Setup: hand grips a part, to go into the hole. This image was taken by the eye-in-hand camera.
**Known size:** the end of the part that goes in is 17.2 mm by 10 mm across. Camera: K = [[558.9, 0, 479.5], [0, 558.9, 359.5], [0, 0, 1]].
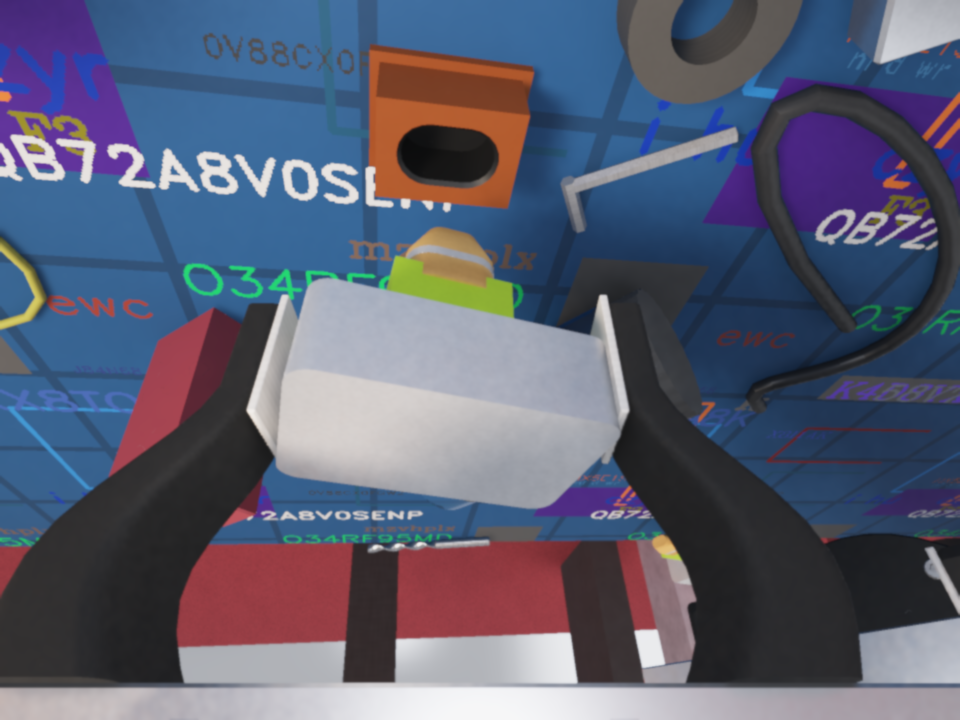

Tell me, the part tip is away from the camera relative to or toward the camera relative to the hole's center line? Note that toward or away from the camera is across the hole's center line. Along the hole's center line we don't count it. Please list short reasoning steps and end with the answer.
Leading end at (451, 241), hole at (448, 158)
Gap along the axis ≈ 16.7 mm
Pushed straight in, it lands at (448, 190)
Its miss has a component of 32.3 px away from the camera
Scale that way ≈ 4.07 px/mm
Offset = 32.3 / 4.07 = 7.9 mm
Final answer: away
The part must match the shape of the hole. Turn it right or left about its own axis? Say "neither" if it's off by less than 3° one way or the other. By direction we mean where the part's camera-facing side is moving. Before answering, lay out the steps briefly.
Across its leading end, its midline runs from (426, 235) to (475, 247)
Matched to the hole, that would run from (425, 238) to (476, 244)
So it's rolled about 9° right
Final answer: left
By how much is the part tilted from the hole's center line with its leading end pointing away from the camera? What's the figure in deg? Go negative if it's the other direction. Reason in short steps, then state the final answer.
Leading end at (451, 241)
30 mm back along its center line: (445, 359)
If it were straight, that would be at (456, 361)
The difference has a component of 2.3 px toward the camera
At about 3.57 px/mm, that's 2.3 / 3.57 = 0.6 mm
Its rear end leans asin(0.6 / 30) = 1° that way, so its leading end points away from the camera
Final answer: 1
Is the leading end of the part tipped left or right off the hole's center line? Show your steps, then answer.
Leading end at (451, 241)
30 mm back along its center line: (445, 359)
If it were straight, that would be at (456, 361)
The difference has a component of 10.8 px left
At about 5.96 px/mm, that's 10.8 / 5.96 = 1.8 mm
Its rear end leans asin(1.8 / 30) = 3° that way, so its leading end points right
Final answer: right
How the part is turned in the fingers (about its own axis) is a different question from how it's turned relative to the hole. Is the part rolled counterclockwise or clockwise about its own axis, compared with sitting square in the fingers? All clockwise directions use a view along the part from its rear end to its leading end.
clockwise
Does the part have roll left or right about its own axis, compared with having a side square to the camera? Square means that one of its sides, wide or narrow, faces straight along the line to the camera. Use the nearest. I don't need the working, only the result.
right
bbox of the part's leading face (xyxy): [425, 226, 476, 255]
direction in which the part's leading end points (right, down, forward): [0.00, -0.79, 0.62]
